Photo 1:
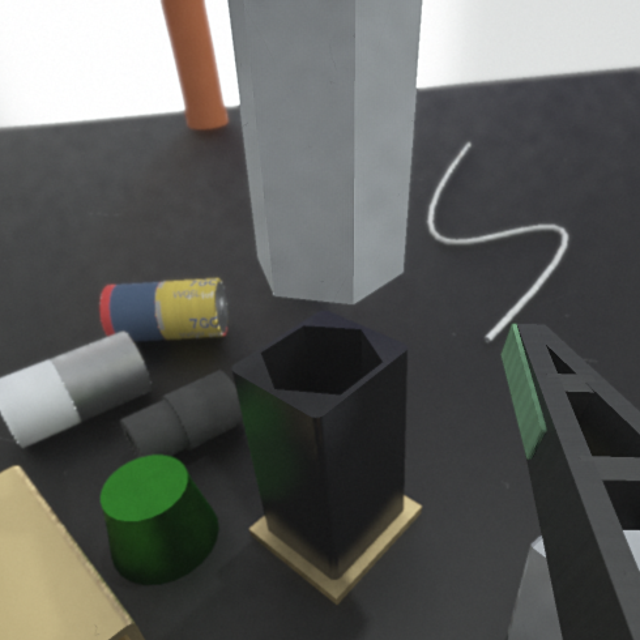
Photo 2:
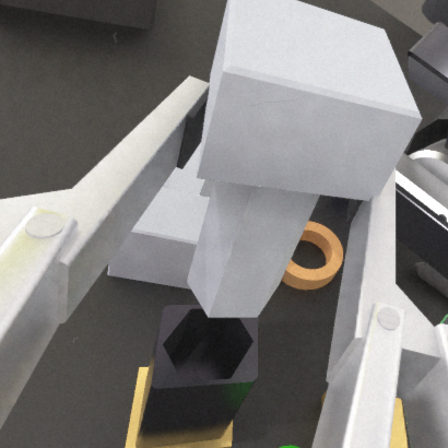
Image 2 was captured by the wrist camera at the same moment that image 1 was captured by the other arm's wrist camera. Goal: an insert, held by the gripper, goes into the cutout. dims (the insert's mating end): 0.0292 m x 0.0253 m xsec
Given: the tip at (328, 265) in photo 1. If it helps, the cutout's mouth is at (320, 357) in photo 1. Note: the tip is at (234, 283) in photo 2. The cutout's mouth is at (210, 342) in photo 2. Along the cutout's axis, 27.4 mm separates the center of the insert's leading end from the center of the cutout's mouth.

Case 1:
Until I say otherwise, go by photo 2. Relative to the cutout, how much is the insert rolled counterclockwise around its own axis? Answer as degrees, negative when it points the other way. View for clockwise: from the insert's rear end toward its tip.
0
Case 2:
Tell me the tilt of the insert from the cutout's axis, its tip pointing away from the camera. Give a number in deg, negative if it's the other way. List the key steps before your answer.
If it were straight, the insert would be seen about 32° from end-on
It's seen about 35° from end-on
Its rear end leans 35 - 32 = 3° away from the camera, so its tip points toward the camera
So: -3
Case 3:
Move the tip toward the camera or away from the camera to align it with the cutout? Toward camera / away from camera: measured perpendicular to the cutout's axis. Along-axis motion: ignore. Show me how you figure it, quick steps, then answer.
Photo 2: tip at (234, 283), cutout at (210, 342)
Photo 1: tip at (328, 265), cutout at (320, 357)
Let g be the gap along the axis, d the offset away from photo 2's camera, and s the offset to the right in photo 2
s ≈ 0.4 mm
In photo 2 it looks 19.0 mm out along the axis: 0.43 g + 0.9 d = 19.0
In photo 1 it looks 17.8 mm out along the axis: 0.81 g - 0.52 d - 0.27 s = 17.8
Solving: g = 27.3 mm, d = 8.1 mm
So: Toward
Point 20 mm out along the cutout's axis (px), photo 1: (313, 282)
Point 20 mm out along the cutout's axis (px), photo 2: (220, 315)
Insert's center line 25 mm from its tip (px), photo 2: (252, 235)
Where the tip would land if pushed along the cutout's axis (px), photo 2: (219, 322)
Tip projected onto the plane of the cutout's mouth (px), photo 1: (337, 374)
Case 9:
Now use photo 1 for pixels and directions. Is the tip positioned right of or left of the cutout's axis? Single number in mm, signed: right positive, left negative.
3.5
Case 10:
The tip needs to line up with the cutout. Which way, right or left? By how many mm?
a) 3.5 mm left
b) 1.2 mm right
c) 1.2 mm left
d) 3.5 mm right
a
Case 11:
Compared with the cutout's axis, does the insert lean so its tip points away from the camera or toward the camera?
Away
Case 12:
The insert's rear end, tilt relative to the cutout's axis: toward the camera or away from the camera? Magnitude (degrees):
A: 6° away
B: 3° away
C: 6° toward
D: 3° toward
D
